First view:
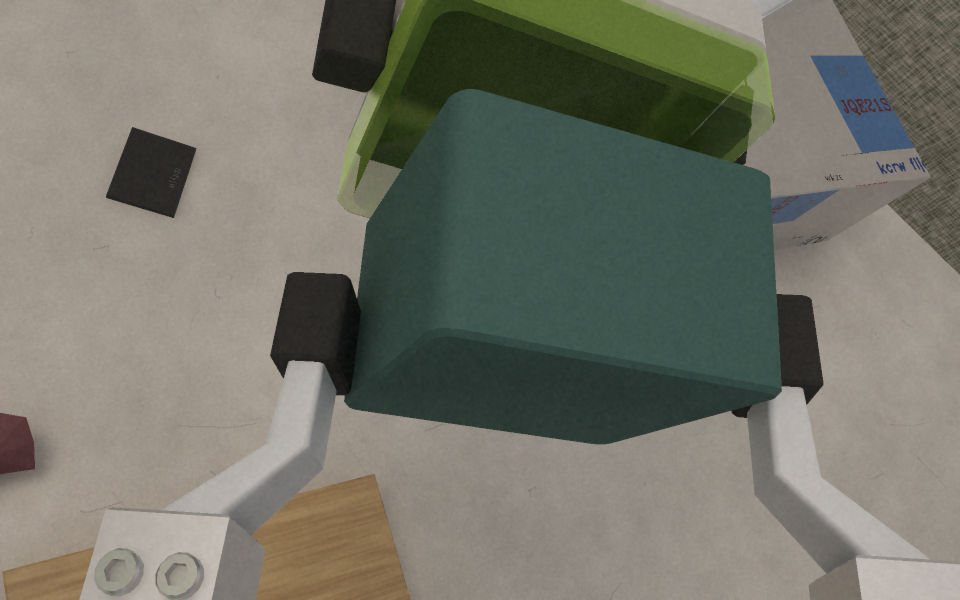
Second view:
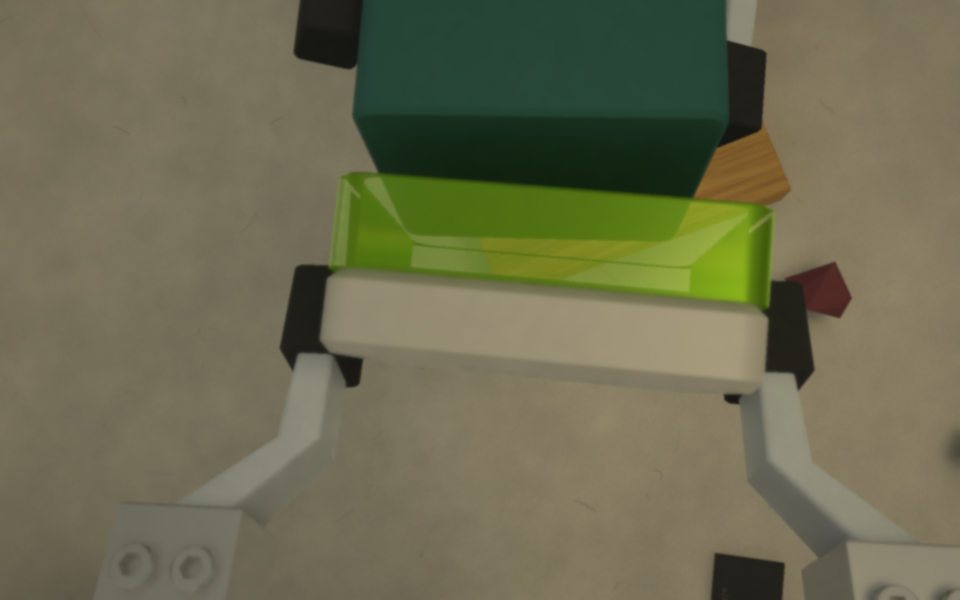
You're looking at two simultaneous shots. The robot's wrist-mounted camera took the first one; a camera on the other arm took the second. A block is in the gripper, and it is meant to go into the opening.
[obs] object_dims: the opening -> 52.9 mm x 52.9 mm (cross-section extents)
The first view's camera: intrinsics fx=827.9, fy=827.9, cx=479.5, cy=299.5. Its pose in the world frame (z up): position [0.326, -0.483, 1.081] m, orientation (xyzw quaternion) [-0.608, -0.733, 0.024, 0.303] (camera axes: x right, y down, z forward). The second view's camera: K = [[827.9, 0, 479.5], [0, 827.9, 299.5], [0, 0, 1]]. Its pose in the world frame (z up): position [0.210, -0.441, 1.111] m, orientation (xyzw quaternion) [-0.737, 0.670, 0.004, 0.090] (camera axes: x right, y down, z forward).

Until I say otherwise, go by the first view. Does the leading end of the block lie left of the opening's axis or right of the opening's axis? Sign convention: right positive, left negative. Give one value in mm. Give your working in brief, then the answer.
Leading end at (549, 202), opening at (535, 167)
Gap along the axis ≈ 6.6 mm
Pushed straight in, it lands at (550, 171)
Its miss has a component of 15.5 px right
Scale that way ≈ 5.82 px/mm
Offset = 15.5 / 5.82 = 2.7 mm
Final answer: +2.7
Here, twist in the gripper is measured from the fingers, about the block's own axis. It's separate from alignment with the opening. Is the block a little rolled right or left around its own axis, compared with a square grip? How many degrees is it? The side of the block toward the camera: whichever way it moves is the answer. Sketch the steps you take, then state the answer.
Across its leading end, its midline runs from (406, 167) to (676, 233)
Square in the fingers, that would run from (401, 195) to (700, 208)
So it's rolled about 24° right
Final answer: 24° right
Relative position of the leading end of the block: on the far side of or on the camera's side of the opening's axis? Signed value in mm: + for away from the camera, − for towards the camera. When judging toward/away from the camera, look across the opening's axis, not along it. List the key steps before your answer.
The first view: leading end at (549, 202), opening at (535, 167)
The second view: leading end at (537, 188), opening at (551, 229)
Let g be the gap along the axis, d the offset away from the first view's camera, and s the offset to the right in the first view
s ≈ 2.7 mm
In the first view it looks 5.8 mm out along the axis: 0.78 g + 0.62 d - 0.01 s = 5.8
In the second view it looks 6.5 mm out along the axis: 0.98 g - 0.18 d + 0.08 s = 6.5
Solving: g = 6.6 mm, d = 1.1 mm
Final answer: +1.1
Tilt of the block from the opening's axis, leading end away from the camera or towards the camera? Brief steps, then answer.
If it were straight, the block would be seen about 54° from end-on
It's seen about 63° from end-on
Its rear end leans 63 - 54 = 9° away from the camera, so its leading end points towards the camera
Final answer: Towards
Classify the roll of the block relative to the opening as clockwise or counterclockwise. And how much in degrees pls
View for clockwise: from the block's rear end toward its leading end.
0°
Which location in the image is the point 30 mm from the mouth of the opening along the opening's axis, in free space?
(527, 321)
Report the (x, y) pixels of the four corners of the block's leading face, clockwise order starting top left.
(461, 84), (772, 173), (606, 277), (367, 225)
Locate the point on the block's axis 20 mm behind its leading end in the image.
(544, 314)
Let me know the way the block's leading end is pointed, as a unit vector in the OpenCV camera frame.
[0.07, -0.94, 0.34]
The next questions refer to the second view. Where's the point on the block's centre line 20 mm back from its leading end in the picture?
(541, 79)
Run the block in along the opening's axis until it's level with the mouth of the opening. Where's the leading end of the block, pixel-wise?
(533, 228)
